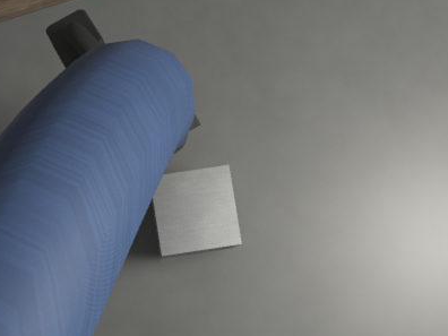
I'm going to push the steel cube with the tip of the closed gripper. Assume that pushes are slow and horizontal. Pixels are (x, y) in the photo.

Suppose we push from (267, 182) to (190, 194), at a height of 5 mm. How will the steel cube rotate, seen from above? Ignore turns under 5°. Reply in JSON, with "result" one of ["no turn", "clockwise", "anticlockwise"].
{"result": "anticlockwise"}
